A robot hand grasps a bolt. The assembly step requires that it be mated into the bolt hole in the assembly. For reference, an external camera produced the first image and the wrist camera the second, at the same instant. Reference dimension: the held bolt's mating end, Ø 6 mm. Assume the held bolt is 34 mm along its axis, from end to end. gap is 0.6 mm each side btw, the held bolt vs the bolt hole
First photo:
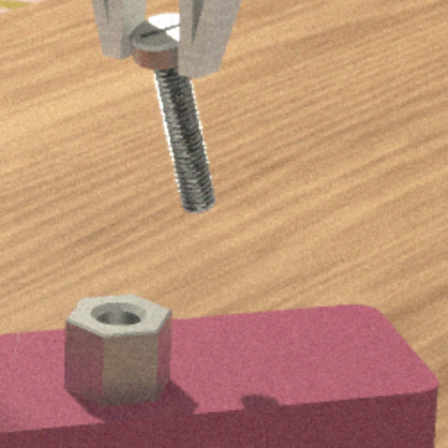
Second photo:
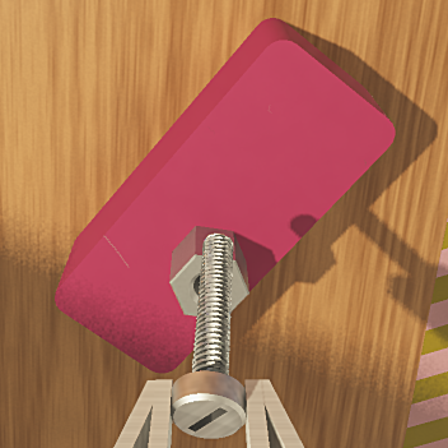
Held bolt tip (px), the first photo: x=199, y=204
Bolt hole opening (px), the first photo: x=119, y=313
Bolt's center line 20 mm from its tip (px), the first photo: x=178, y=103
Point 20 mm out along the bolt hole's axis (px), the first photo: x=122, y=200
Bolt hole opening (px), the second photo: x=209, y=289
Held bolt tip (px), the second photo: x=218, y=243
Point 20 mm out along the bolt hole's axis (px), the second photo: x=210, y=353
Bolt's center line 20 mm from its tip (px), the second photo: x=212, y=335
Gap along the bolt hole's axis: 13.6 mm
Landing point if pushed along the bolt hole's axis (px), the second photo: x=217, y=208
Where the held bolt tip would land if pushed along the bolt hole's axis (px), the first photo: x=196, y=279
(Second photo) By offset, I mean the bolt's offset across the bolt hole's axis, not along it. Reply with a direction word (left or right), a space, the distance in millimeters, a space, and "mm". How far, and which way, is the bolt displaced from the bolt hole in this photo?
right 2.0 mm
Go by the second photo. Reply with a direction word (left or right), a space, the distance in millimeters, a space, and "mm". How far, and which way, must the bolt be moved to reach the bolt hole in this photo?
left 2.0 mm
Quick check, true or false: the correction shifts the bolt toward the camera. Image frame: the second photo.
False
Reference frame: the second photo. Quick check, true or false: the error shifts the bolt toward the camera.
True
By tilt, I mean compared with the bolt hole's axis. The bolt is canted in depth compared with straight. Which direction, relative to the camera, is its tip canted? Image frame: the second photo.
Toward the camera
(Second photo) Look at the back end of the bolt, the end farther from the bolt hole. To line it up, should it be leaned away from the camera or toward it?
Toward it
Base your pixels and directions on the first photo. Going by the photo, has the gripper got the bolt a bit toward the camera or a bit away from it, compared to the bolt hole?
A bit away from the camera, 15.5 mm.
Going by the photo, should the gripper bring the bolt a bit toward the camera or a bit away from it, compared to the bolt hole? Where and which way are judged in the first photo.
A bit toward the camera, 15.5 mm.
